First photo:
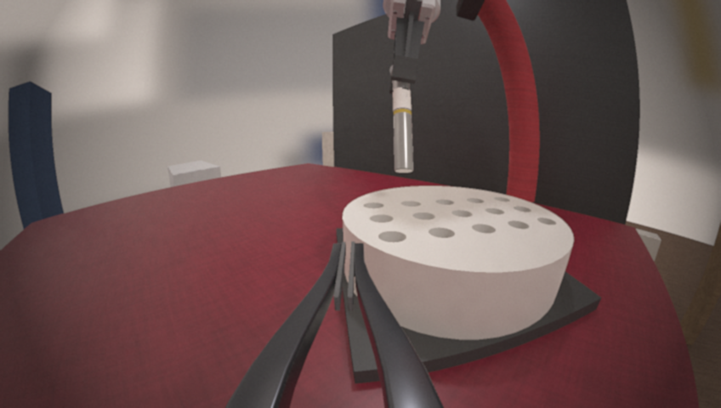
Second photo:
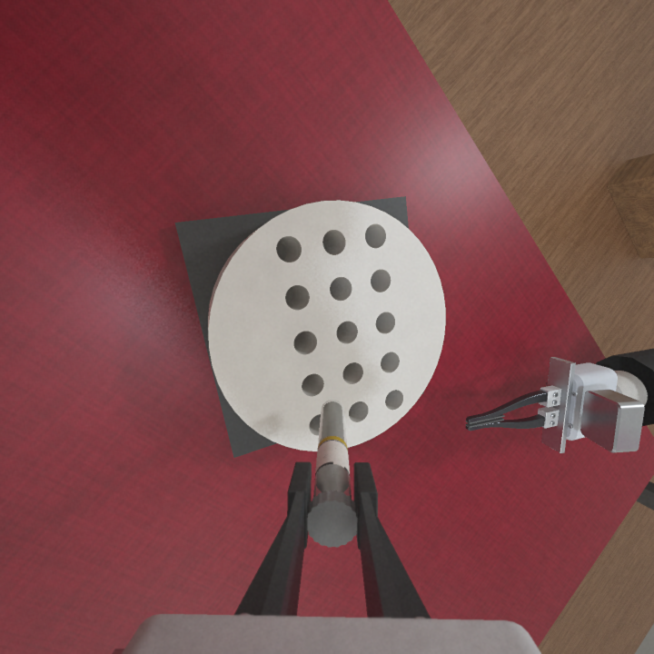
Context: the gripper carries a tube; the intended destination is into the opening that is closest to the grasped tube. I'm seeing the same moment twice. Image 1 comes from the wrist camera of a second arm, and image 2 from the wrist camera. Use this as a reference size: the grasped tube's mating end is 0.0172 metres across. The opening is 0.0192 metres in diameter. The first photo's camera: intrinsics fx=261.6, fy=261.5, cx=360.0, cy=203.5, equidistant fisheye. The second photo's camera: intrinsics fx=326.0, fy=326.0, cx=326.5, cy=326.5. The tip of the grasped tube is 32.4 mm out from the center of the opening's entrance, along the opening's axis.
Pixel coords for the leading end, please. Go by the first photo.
(403, 170)

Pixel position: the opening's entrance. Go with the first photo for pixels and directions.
(410, 203)

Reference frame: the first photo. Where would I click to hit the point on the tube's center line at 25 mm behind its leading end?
(403, 144)

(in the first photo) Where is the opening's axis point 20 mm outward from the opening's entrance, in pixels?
(411, 183)

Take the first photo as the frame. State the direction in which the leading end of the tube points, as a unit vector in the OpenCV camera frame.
[-0.02, 1.00, -0.08]

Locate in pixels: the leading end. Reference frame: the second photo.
(332, 410)

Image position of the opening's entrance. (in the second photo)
(313, 385)

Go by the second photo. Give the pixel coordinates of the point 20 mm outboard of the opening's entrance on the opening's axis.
(321, 393)

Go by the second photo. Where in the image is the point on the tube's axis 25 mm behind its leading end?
(332, 425)

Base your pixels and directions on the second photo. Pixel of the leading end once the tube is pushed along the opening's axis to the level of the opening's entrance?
(318, 394)

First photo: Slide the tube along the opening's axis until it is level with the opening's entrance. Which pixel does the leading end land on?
(402, 205)

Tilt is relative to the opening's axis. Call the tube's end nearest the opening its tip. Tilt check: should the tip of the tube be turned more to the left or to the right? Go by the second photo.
left

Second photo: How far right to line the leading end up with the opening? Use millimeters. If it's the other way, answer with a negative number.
-5

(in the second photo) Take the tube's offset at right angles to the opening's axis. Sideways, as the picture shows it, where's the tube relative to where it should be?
Too far right

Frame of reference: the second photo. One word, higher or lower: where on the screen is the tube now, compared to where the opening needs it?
lower

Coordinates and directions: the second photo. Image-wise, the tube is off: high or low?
Low
